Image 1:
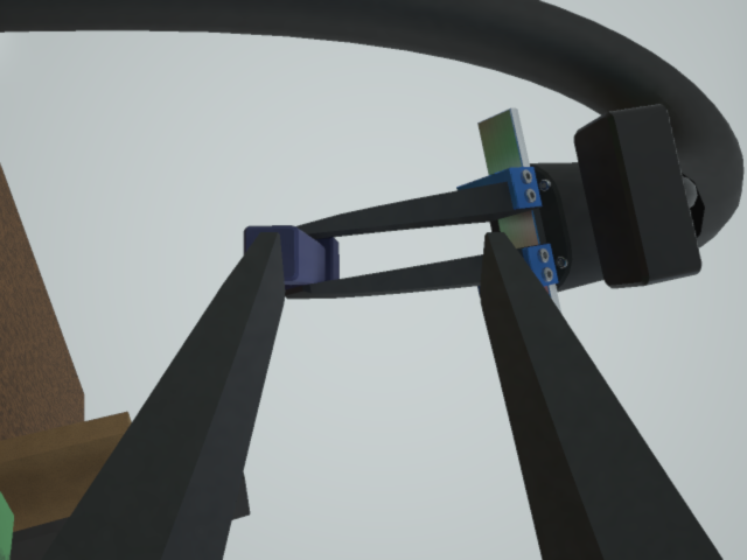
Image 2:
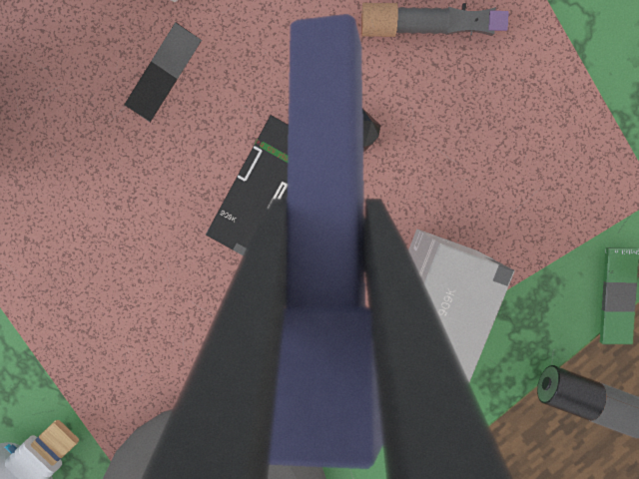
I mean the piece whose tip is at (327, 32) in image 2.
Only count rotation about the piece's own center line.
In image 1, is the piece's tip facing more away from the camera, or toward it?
Toward

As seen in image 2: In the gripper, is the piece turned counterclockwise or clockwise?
Counterclockwise
